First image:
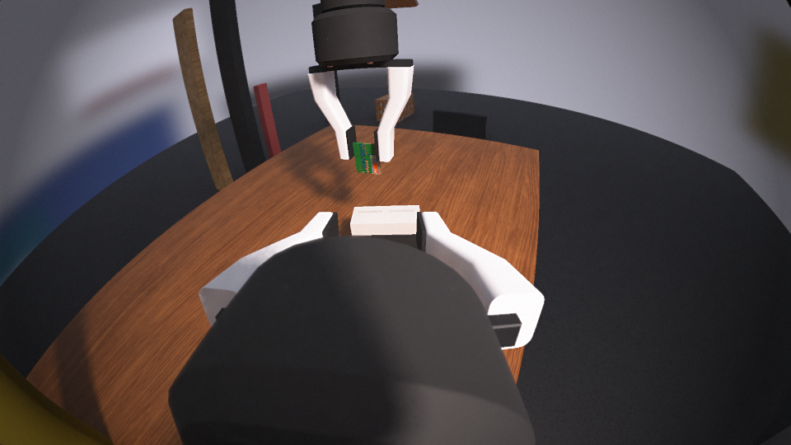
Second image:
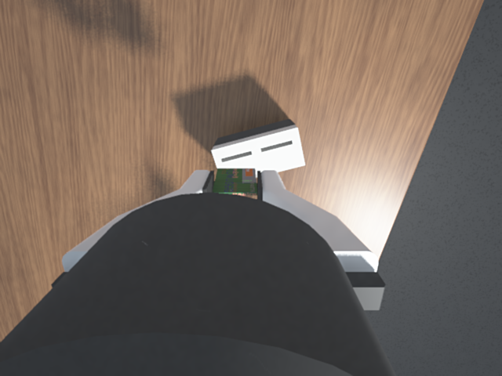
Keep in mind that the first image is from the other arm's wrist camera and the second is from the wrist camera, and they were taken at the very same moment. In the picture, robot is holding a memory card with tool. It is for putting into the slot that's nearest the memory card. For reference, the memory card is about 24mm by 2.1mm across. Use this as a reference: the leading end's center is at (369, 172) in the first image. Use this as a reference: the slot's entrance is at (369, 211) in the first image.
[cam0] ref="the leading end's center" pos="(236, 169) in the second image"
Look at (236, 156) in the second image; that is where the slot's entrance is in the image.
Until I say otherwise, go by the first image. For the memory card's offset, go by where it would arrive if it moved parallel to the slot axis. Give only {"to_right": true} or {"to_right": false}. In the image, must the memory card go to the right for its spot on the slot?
{"to_right": false}
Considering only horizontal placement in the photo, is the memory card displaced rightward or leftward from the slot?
It's displaced rightward.
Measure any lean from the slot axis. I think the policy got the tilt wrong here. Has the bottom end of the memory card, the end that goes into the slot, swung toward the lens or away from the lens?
away
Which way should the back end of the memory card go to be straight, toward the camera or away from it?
Away from the camera, by 6.1°.
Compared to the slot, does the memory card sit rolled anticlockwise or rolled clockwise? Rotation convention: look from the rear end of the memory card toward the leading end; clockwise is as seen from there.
Clockwise
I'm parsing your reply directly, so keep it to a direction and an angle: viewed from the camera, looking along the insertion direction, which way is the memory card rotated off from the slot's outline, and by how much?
clockwise 15.0°
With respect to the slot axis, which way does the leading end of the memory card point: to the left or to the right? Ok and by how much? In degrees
1.4 deg right
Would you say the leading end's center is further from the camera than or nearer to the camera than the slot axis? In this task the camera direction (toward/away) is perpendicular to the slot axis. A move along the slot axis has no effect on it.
Further
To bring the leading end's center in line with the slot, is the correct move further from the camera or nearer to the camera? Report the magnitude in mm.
2.2 mm nearer
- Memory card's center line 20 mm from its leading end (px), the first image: (366, 154)
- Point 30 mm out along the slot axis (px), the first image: (366, 186)
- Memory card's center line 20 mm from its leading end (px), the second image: (235, 183)
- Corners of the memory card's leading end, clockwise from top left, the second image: (217, 168), (255, 167), (255, 170), (217, 171)
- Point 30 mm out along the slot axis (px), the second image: (234, 168)
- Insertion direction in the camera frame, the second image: [0.00, -0.37, 0.93]
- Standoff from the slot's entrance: 43.1 mm
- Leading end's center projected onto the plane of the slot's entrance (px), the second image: (239, 152)
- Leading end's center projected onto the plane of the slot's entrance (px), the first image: (373, 210)
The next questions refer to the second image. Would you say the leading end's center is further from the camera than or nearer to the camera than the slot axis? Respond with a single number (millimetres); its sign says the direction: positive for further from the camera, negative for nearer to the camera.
-3.8
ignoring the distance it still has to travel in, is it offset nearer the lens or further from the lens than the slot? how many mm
nearer the lens, 3.8 mm
